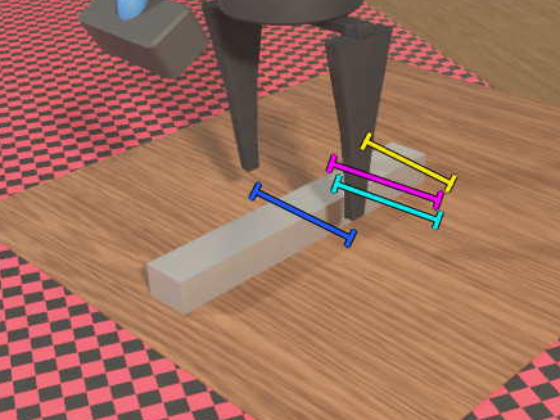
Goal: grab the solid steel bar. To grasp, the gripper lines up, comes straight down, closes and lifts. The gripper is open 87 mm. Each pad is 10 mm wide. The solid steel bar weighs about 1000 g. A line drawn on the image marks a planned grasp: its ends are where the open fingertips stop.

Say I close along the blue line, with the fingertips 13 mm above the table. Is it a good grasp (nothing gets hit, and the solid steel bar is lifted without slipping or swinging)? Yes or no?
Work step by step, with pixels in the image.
Open fingertips: [255, 191] and [350, 238]
Way in: clear.
The fingers overlap it by 8 mm from their tips.
Width at the pads: 29 mm
Once gripped, the pads press on it head-on.
Weight: about 1000 g
Center of mass: [300, 218], 1 mm horizontally from the middle of where it's gripped
The pads can hold that.
Answer: Yes
